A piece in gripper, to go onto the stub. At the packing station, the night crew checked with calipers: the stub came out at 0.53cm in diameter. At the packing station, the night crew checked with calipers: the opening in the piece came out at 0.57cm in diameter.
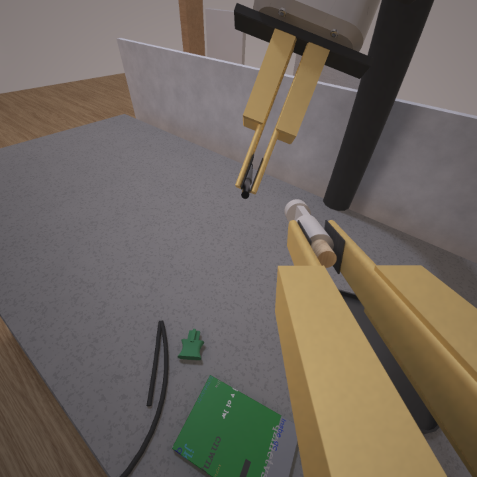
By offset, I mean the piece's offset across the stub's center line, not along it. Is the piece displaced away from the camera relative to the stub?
Yes
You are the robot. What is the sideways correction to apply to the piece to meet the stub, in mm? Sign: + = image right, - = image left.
-29.7 mm
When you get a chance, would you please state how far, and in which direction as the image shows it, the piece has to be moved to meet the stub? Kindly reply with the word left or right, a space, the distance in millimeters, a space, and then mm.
left 29.7 mm
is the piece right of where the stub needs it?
yes
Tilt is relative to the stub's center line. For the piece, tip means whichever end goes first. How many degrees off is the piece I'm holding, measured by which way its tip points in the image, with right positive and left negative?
-3°
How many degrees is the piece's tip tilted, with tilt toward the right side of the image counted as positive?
-3°
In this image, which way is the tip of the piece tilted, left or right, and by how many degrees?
Left, 3 degrees
